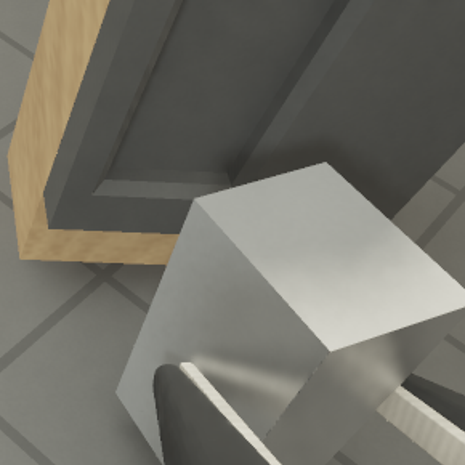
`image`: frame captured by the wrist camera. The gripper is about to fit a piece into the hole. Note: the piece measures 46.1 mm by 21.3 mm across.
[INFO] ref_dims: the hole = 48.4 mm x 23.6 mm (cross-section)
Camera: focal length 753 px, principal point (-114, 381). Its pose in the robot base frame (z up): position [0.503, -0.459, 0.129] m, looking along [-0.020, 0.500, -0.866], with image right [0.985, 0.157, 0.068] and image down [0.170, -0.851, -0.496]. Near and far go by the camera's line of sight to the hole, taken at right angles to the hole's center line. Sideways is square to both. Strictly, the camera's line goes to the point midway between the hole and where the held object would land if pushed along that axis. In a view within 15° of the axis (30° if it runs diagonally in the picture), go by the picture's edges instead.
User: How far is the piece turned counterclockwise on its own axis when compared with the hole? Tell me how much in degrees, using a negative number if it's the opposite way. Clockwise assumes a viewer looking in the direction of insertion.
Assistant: 4

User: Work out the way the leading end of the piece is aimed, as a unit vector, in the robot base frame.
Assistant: [-0.47, 0.87, -0.12]

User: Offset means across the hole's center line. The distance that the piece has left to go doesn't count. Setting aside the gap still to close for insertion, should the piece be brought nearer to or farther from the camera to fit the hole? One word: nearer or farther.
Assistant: nearer

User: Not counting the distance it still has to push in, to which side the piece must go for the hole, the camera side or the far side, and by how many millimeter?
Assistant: To the camera side, 18 mm.

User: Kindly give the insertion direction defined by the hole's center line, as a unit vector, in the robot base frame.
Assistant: [-0.16, 0.99, 0.00]

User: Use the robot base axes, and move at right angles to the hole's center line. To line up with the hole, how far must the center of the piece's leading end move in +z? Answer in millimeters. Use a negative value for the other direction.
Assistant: 22

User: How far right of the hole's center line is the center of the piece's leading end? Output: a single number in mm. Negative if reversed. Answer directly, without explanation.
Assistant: -12

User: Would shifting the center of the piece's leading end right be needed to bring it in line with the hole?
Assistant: Yes

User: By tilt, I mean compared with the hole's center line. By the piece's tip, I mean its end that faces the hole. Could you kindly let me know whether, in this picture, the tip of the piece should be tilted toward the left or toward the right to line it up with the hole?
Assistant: The tip should be tilted toward the right.

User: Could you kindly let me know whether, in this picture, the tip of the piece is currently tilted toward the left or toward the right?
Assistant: The tip is tilted toward the left.
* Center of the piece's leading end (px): (205, 292)
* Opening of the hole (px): (232, 77)
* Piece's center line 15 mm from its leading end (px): (262, 361)
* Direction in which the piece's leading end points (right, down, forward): [-0.34, -0.76, 0.55]
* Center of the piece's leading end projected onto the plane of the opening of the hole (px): (176, 183)
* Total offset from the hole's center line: 22 mm
